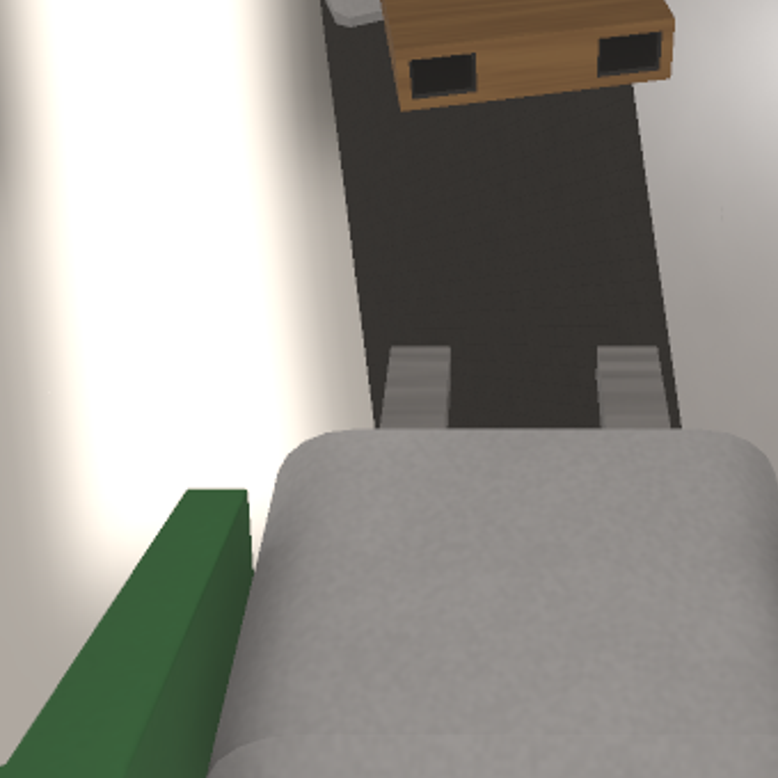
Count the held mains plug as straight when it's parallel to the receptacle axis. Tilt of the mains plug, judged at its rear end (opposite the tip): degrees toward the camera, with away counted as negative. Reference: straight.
9°

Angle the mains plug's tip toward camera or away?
toward

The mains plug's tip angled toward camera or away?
away

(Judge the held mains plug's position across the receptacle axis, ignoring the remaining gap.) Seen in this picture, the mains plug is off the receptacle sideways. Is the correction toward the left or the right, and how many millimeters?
Toward the right, 11 mm

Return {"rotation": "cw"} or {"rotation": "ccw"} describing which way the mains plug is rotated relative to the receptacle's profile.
{"rotation": "cw"}

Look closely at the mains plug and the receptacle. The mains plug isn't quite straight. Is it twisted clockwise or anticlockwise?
clockwise

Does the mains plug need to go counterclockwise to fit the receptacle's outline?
Yes

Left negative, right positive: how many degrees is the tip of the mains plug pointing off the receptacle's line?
8°

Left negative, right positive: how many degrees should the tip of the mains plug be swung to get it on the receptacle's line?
-8°

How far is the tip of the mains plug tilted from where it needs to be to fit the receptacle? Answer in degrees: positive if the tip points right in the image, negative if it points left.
+8°

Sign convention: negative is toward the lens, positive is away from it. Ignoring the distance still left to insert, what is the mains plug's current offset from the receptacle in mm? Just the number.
17

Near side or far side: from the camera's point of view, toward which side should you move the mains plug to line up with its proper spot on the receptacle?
Near side
